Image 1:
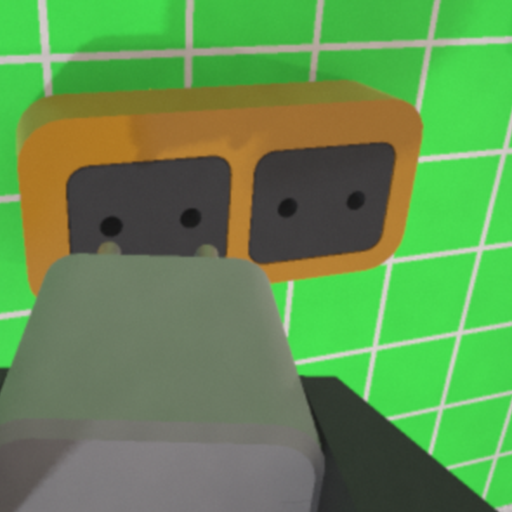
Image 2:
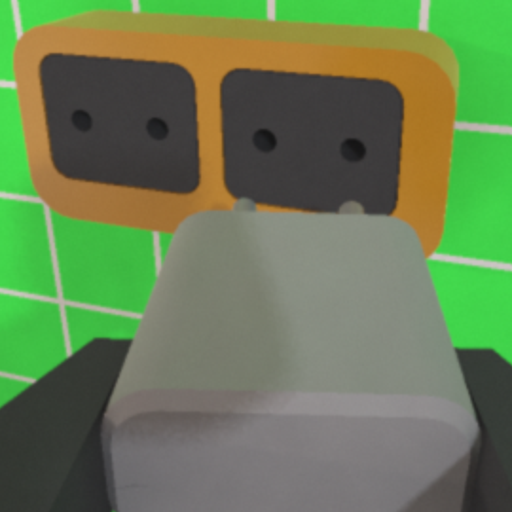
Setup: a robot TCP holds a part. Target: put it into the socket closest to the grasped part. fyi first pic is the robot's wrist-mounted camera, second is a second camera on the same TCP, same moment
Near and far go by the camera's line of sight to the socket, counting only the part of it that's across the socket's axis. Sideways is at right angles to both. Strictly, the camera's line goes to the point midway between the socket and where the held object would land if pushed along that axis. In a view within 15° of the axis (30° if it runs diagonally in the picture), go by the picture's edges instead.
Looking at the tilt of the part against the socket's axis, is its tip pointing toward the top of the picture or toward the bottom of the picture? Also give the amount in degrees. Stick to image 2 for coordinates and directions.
1° up

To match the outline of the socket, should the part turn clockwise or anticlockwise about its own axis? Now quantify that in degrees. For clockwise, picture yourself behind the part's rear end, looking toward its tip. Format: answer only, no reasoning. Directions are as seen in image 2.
1° anticlockwise

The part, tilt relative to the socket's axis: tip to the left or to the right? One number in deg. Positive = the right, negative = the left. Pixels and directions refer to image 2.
-15

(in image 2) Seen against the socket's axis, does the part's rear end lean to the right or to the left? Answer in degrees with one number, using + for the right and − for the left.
15

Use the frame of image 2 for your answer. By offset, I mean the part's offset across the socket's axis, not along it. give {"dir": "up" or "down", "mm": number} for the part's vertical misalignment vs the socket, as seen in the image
{"dir": "down", "mm": 4.1}

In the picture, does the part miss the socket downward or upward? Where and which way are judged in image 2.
It misses downward in the picture.
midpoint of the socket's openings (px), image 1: [151, 222]
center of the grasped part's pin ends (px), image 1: [158, 251]
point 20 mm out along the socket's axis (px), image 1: [174, 266]
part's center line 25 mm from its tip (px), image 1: [155, 330]
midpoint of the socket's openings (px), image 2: [308, 145]
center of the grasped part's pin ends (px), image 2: [298, 209]
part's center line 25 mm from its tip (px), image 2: [295, 294]
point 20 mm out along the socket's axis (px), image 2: [279, 185]
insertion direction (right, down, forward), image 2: [0.26, -0.33, 0.91]
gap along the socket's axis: 20.3 mm
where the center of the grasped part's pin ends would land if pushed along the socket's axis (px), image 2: [324, 165]
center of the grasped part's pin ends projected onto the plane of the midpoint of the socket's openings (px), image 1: [136, 208]

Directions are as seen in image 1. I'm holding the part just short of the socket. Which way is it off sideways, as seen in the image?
Left.
